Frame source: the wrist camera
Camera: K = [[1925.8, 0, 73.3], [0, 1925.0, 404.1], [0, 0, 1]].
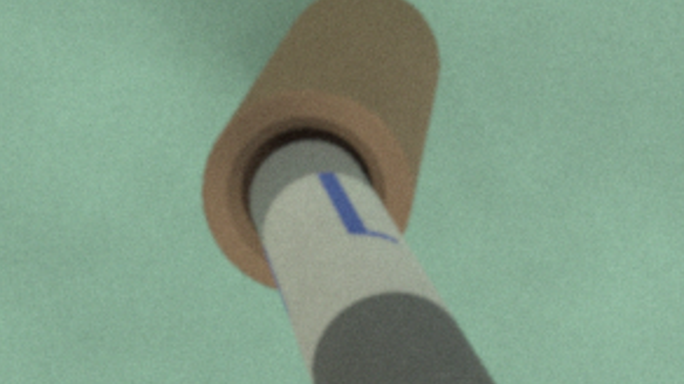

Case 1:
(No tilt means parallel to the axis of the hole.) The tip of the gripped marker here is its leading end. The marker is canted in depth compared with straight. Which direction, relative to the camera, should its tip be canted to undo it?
Toward the camera

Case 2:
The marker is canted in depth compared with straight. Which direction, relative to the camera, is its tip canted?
Away from the camera

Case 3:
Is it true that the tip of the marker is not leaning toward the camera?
Yes

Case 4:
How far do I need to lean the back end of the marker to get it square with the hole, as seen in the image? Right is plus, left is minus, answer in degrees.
-11°
